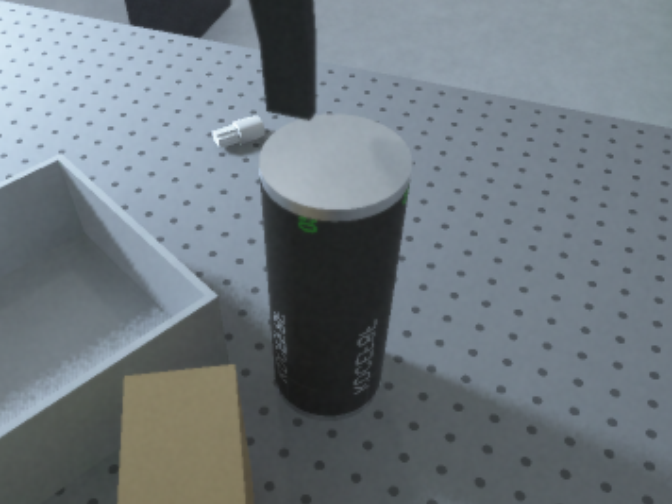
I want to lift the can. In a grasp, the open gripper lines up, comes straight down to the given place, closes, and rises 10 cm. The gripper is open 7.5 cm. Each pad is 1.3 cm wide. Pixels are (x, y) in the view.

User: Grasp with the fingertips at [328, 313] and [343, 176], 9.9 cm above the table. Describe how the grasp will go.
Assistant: It's held firmly, and lifts cleanly.
